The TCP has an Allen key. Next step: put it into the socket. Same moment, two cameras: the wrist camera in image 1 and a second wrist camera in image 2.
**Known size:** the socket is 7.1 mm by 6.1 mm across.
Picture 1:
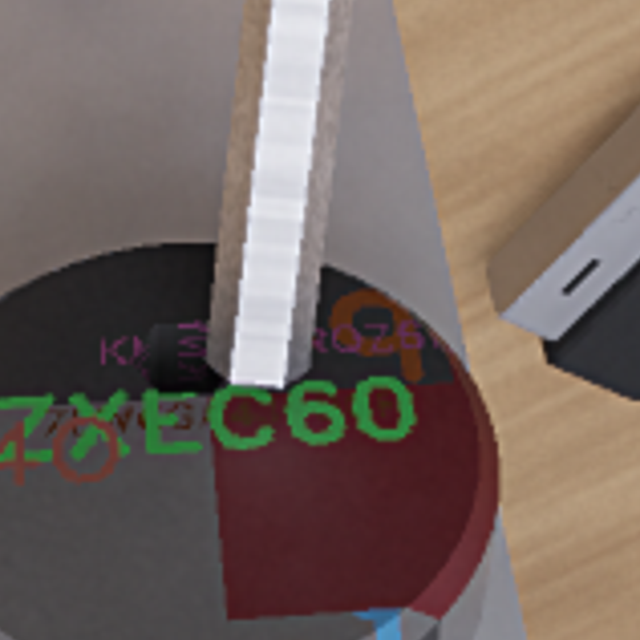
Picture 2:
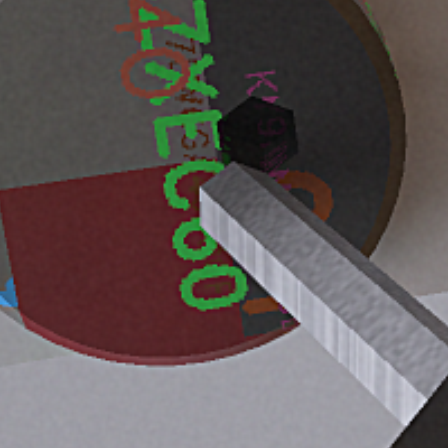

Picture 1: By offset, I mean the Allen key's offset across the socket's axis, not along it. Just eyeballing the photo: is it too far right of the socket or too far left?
It's too far right.

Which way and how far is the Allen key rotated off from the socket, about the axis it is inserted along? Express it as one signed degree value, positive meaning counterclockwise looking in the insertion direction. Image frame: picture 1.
-6°

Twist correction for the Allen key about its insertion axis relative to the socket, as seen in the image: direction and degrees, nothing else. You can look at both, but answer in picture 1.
counterclockwise 6°

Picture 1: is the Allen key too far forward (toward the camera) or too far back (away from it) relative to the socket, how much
too far forward, 2.3 mm

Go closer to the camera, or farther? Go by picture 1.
Farther.

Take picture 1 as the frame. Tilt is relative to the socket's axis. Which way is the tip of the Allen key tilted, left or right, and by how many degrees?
Left, 5 degrees

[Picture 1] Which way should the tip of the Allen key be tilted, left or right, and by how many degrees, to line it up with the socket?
Right, 5 degrees

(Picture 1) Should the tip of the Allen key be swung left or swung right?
It should be swung right.

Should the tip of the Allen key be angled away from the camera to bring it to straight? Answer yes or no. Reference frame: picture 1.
yes
